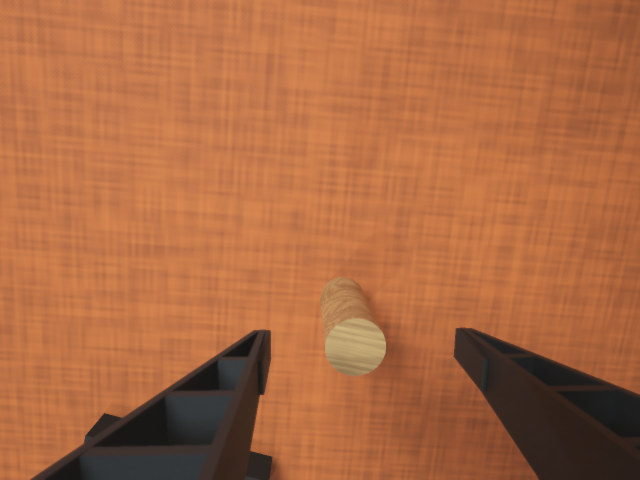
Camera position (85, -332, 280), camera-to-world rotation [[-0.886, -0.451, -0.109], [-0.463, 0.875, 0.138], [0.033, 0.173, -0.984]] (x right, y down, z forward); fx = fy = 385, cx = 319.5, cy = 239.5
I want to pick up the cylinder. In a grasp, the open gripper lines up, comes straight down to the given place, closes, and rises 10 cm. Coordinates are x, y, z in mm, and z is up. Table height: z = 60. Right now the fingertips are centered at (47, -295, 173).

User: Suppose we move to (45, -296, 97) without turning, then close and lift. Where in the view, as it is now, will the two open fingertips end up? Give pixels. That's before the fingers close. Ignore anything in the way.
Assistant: (289, 276) and (400, 275)

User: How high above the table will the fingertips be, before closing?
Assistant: 37 mm

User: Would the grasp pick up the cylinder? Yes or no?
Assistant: No

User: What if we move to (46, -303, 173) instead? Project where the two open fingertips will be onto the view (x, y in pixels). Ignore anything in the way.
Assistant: (285, 322) and (469, 320)

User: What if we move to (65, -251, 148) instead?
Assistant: (179, 393) and (327, 391)
